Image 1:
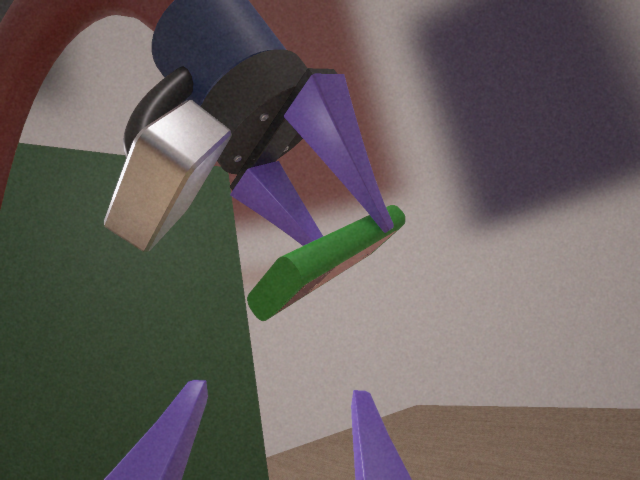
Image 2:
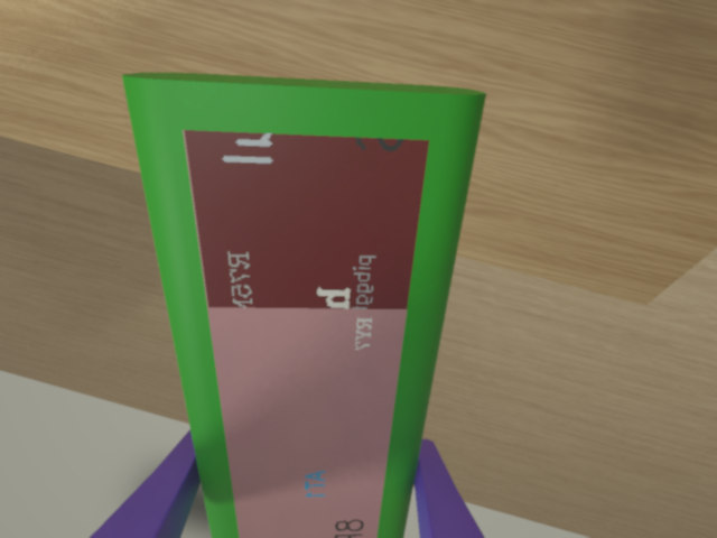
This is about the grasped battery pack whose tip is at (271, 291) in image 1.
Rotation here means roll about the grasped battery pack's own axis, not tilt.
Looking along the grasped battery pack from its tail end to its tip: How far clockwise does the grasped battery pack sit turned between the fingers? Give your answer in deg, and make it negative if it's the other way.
5
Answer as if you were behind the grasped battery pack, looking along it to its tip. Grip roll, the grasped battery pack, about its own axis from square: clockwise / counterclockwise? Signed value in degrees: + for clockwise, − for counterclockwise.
5
